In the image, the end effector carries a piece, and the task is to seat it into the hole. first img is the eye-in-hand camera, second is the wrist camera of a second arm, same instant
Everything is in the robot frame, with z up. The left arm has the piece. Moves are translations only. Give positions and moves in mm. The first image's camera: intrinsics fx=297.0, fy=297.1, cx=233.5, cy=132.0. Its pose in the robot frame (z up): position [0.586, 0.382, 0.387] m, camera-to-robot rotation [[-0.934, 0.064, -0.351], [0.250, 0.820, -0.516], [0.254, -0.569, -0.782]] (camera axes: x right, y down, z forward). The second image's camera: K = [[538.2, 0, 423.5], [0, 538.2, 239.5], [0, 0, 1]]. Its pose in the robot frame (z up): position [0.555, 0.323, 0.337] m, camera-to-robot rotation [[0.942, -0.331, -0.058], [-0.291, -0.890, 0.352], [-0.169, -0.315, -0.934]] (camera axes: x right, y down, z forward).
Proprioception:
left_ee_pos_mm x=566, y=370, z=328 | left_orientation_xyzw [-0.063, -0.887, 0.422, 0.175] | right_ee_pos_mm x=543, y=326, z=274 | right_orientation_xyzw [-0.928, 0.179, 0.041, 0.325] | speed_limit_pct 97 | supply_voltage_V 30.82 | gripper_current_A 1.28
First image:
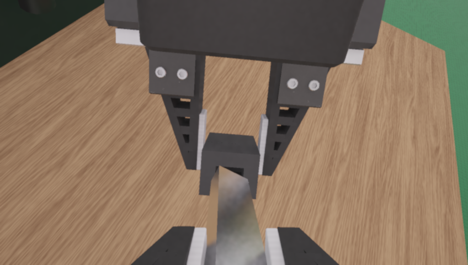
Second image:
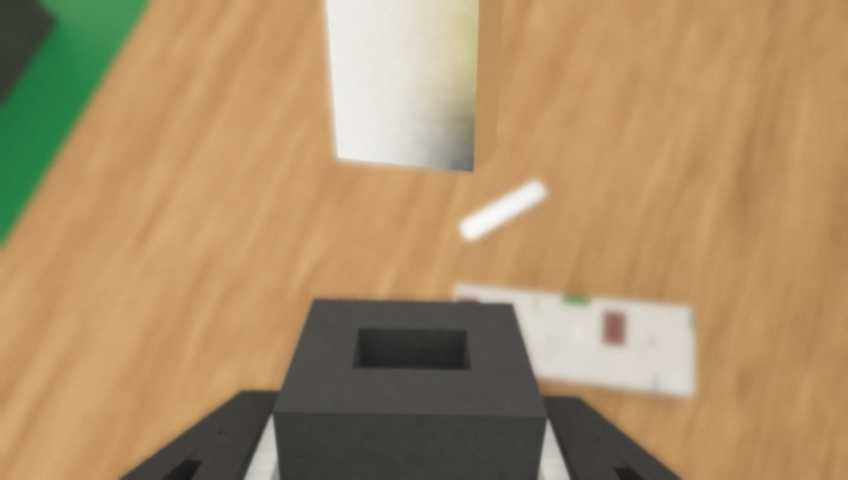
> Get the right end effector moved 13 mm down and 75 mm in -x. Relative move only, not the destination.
x=-75, y=0, z=-13
